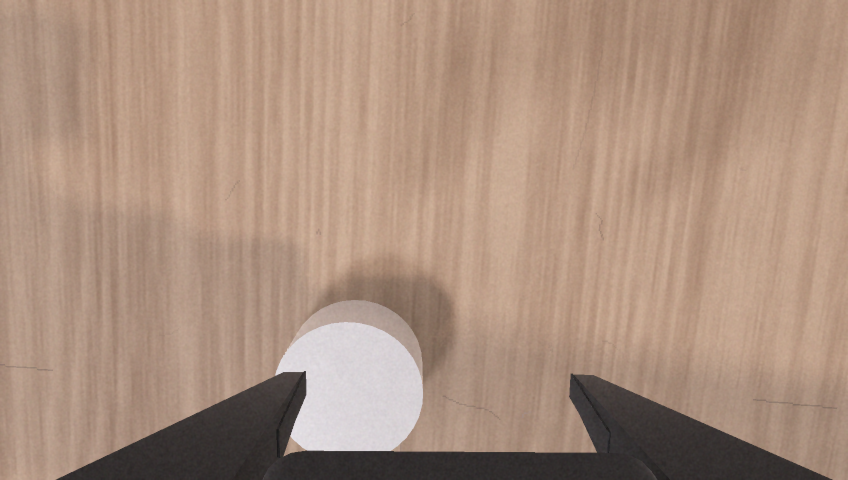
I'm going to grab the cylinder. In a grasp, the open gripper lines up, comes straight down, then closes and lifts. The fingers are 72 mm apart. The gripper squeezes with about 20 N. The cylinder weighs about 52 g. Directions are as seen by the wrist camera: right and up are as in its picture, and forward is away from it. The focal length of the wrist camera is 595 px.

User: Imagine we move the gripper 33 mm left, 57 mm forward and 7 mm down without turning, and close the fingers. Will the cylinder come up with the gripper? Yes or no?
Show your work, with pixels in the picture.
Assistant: Open fingertips: (245, 364) and (441, 366)
Their height above the table: 13 mm
Way in: clear.
The fingers overlap it by 14 mm from their tips.
Width at the pads: 51 mm
Once gripped, the pads press on it about 5° from head-on.
Weight: about 52 g
Center of mass: (352, 378), 5 mm horizontally from the middle of where it's gripped
The pads can hold that.
Answer: Yes

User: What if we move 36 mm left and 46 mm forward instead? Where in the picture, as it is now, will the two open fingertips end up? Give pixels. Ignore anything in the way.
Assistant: (229, 351) and (435, 353)

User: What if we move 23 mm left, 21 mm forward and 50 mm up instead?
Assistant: (244, 203) and (478, 206)

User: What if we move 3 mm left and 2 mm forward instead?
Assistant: (298, 381) and (559, 383)

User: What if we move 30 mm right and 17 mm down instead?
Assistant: (417, 447) and (680, 449)

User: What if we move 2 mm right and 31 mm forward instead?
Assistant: (331, 359) and (551, 361)
